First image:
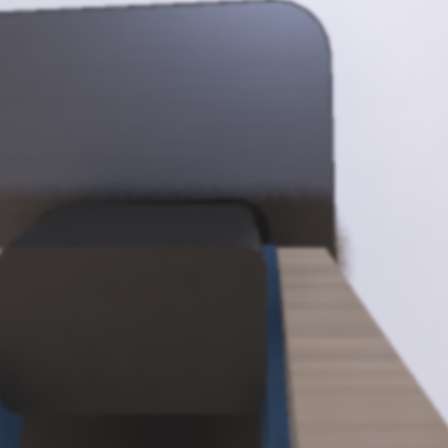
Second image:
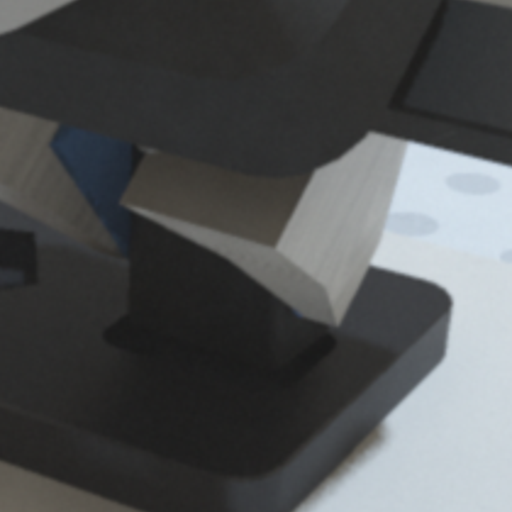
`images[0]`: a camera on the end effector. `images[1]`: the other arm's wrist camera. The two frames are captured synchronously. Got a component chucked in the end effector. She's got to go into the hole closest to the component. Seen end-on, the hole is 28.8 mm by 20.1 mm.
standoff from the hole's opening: 1.3 mm
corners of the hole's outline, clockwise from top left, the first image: (28, 208), (268, 196), (274, 356), (42, 368)
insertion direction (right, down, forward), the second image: [-0.01, 0.81, 0.58]
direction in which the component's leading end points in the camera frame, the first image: [-0.02, -0.17, 0.99]
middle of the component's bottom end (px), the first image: (151, 268)
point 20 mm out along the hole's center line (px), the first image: (139, 332)
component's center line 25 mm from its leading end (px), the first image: (132, 328)
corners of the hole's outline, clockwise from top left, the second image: (90, 339), (166, 284), (347, 337), (279, 398)
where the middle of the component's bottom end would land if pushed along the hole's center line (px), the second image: (227, 331)
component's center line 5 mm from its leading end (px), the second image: (229, 290)
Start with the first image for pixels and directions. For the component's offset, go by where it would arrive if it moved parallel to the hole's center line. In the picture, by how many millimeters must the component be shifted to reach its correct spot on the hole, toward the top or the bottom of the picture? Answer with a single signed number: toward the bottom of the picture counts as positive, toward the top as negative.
+2.2 mm
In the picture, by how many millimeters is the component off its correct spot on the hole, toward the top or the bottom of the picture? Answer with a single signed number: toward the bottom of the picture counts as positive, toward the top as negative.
-2.2 mm
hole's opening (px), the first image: (153, 283)
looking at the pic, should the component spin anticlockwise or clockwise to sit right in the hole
anticlockwise
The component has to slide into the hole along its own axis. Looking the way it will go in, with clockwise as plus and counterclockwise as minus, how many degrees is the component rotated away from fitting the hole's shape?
+3°
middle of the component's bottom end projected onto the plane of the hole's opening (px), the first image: (152, 265)
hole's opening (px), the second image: (219, 338)
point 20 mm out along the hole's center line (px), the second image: (227, 200)
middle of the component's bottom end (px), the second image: (227, 323)
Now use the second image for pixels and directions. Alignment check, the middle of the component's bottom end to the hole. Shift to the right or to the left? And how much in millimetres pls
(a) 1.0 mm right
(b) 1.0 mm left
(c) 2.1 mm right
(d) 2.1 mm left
b
